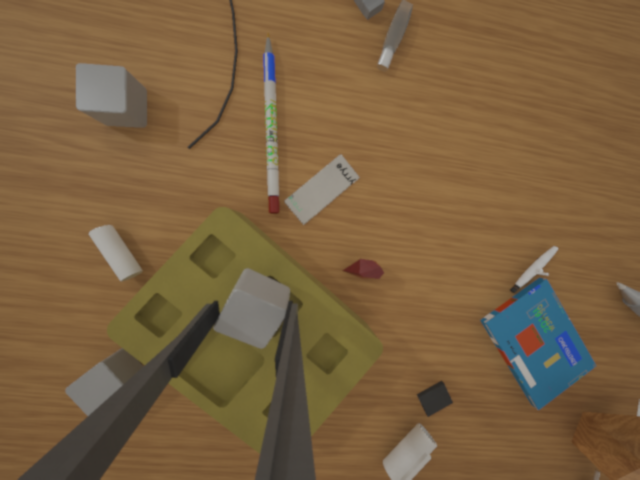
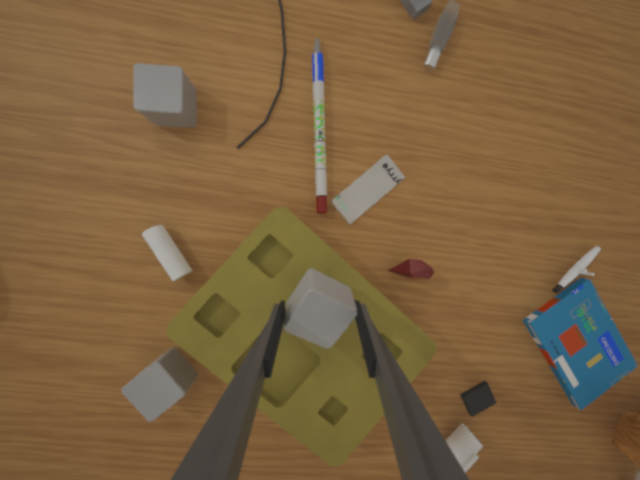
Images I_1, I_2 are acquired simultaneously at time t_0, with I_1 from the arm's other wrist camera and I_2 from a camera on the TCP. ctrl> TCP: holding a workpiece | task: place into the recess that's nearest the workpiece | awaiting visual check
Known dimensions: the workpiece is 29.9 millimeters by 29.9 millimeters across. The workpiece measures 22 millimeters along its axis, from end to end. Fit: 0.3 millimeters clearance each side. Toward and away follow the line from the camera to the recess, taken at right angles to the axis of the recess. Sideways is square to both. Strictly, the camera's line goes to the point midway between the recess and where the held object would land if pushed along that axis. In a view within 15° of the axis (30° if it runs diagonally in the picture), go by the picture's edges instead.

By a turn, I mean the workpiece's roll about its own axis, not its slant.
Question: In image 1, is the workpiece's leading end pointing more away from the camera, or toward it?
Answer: away
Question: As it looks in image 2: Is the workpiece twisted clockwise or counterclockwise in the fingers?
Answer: clockwise
